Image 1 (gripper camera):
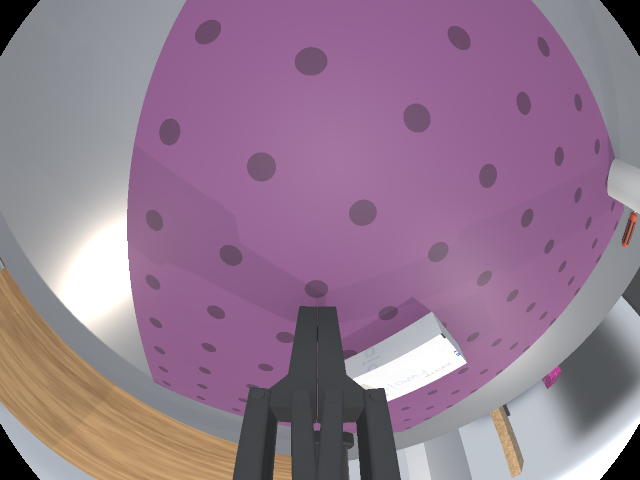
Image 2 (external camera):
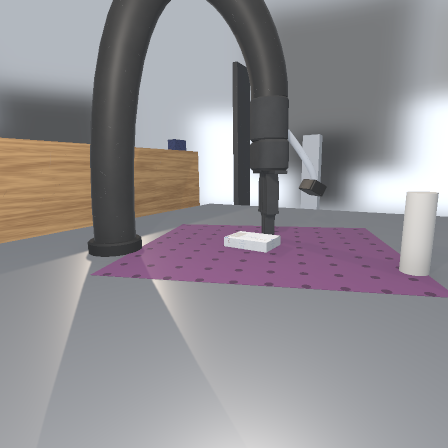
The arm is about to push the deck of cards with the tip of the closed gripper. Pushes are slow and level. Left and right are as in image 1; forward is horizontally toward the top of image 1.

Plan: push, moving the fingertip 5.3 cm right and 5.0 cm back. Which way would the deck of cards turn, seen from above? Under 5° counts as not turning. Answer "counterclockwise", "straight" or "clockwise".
straight
